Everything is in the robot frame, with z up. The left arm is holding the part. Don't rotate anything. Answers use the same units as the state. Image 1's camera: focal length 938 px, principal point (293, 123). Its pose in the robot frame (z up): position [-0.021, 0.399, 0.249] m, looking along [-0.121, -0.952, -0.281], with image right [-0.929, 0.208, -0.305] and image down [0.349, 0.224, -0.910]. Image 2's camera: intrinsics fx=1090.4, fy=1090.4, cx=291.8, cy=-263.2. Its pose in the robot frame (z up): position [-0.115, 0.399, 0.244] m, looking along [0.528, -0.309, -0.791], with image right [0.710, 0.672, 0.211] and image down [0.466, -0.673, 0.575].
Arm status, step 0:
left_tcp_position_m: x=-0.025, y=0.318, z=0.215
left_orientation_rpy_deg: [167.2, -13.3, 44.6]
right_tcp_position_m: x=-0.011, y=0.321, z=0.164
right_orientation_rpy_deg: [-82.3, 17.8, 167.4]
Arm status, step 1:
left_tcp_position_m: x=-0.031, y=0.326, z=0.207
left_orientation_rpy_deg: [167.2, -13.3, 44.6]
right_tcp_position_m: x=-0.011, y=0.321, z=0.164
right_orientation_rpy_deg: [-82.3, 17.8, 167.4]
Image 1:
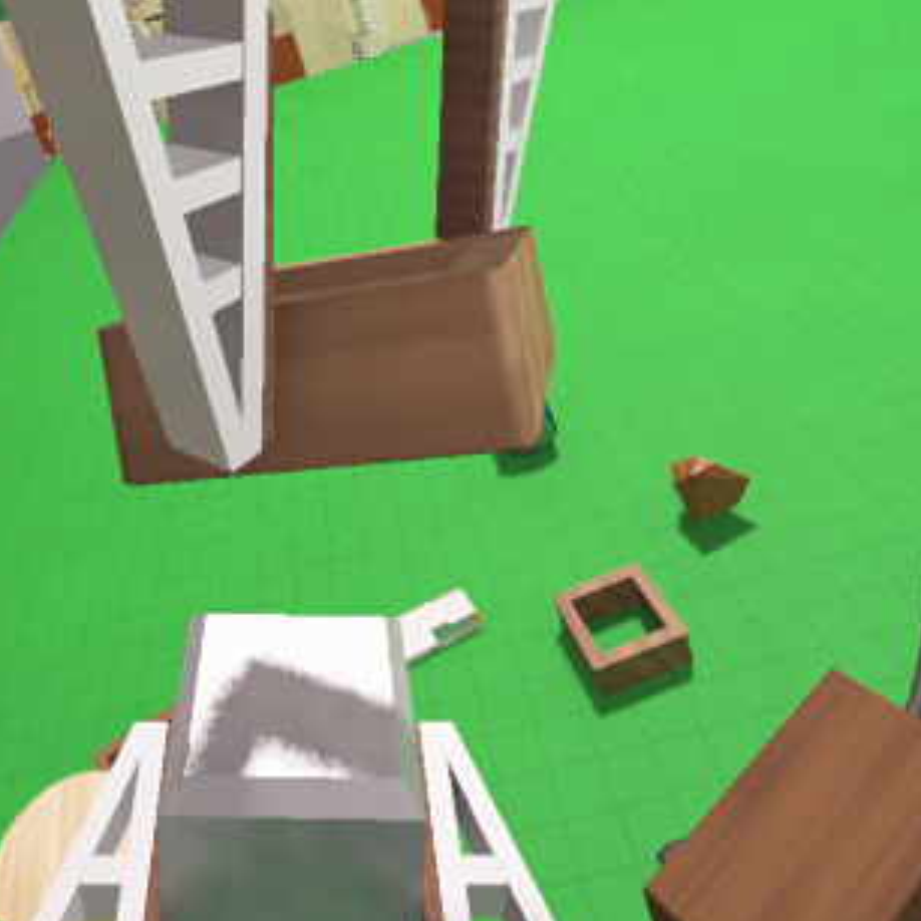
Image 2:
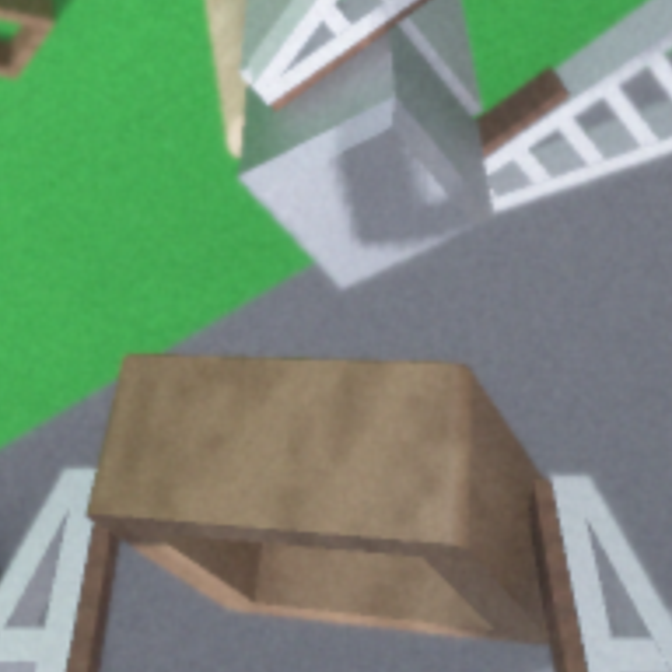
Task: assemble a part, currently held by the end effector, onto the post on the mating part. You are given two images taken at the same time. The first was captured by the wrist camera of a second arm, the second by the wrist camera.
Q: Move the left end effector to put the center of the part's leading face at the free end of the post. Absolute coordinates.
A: x=-0.016, y=0.325, z=0.181
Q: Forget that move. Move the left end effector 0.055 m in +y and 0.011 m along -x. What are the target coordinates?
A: x=-0.042, y=0.381, z=0.207
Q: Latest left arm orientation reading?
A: [167.2, -13.3, 44.6]
